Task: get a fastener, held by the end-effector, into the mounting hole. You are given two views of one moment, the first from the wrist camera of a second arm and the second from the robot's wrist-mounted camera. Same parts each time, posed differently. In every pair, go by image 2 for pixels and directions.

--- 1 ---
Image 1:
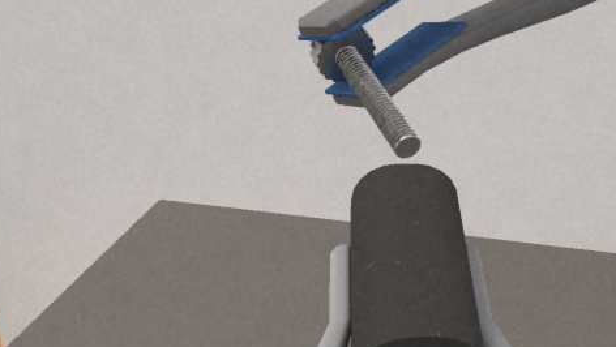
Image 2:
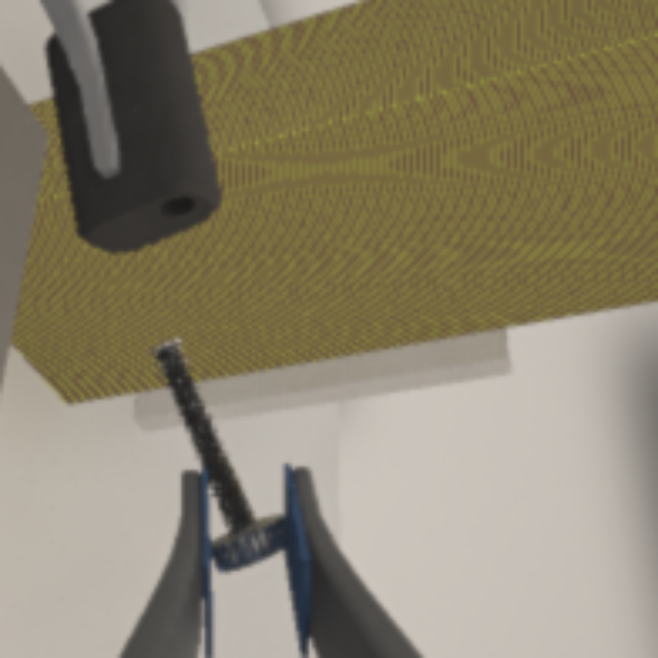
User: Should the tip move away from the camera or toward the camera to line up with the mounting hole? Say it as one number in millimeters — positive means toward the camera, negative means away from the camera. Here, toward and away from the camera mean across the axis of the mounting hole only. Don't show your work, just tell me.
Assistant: 2.5
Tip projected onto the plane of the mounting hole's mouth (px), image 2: [139, 221]
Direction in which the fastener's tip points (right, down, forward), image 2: [-0.40, -0.92, 0.01]
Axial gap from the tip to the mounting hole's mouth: 24.4 mm

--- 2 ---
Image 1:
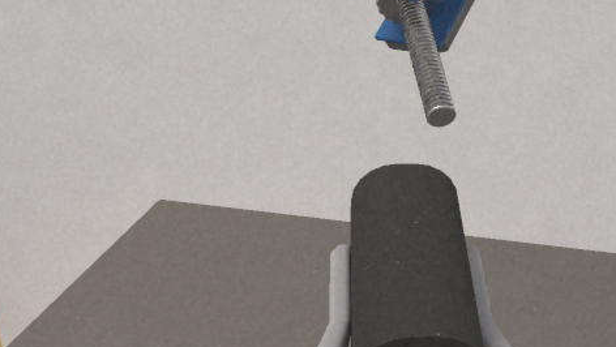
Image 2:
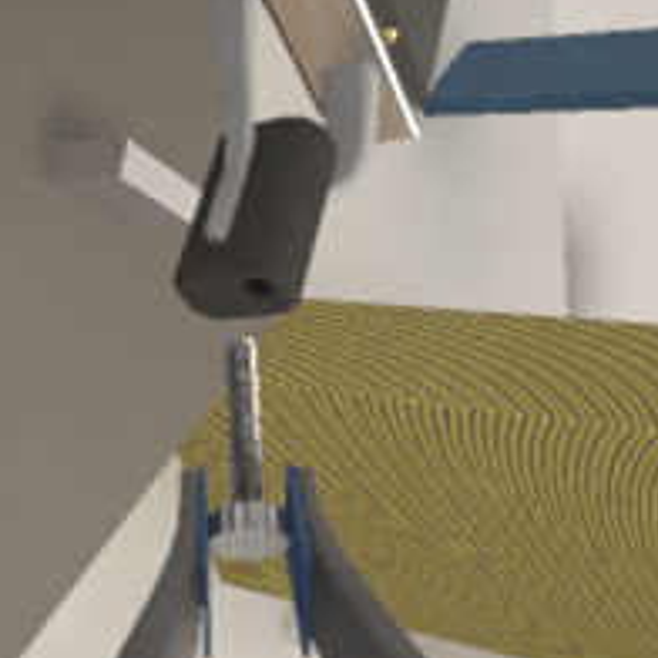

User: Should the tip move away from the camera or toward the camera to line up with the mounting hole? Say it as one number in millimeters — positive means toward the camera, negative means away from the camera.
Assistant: -6.8
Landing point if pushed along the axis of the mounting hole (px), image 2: [261, 268]
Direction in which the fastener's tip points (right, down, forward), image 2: [0.00, -0.88, 0.48]
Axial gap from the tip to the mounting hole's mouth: 18.5 mm

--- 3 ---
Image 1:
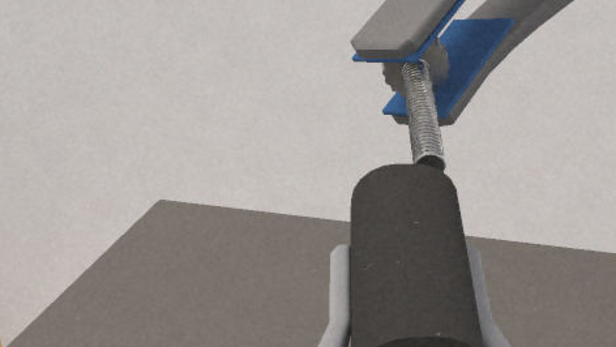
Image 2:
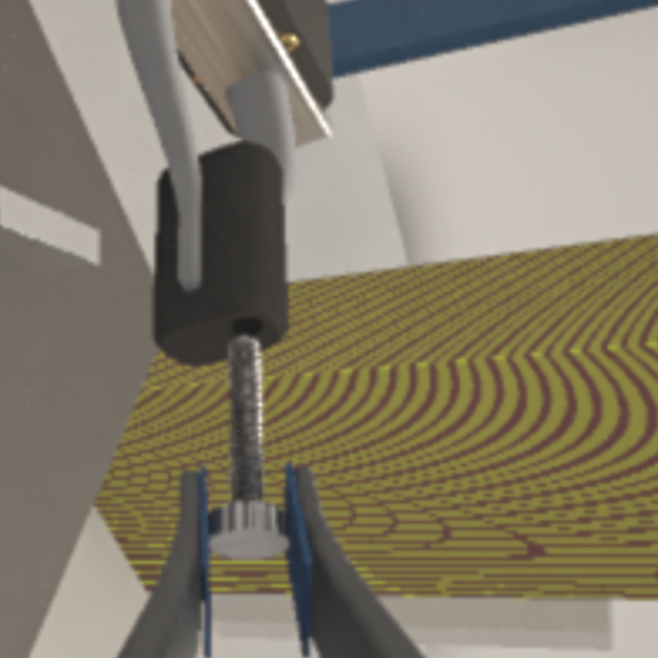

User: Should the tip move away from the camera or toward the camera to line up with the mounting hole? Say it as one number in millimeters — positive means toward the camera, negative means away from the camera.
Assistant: -2.8
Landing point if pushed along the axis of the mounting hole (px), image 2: [243, 318]
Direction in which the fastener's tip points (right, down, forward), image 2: [0.03, -0.88, 0.48]
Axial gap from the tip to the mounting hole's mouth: 6.0 mm

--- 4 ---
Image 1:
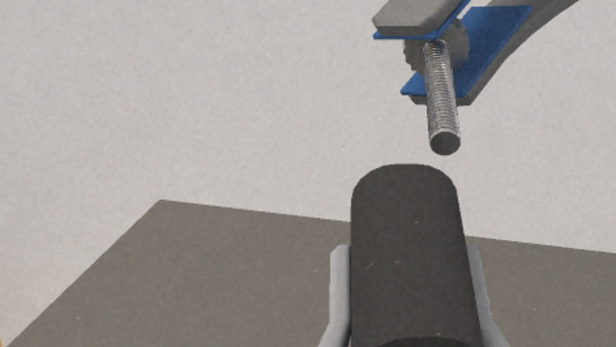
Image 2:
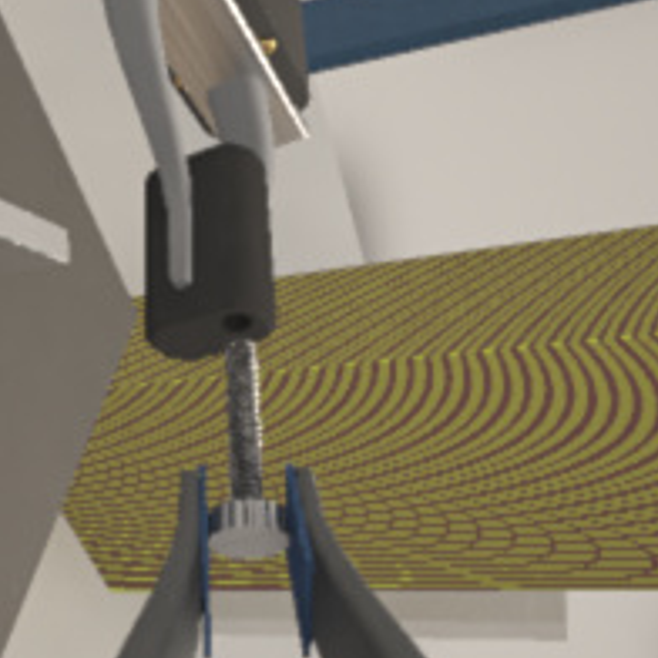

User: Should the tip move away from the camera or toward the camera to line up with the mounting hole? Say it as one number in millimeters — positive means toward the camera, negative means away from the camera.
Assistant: -6.6
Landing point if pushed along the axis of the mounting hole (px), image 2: [238, 304]
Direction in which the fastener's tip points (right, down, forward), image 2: [0.01, -0.86, 0.51]
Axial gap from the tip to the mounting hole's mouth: 10.1 mm
